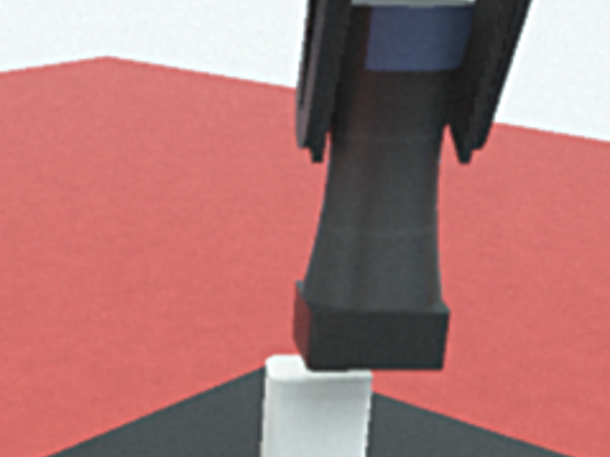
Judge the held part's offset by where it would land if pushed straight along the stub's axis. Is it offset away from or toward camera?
Toward
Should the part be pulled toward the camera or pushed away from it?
pushed
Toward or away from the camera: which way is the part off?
Toward the camera
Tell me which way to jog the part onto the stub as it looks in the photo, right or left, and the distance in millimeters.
Left, 9.6 millimeters
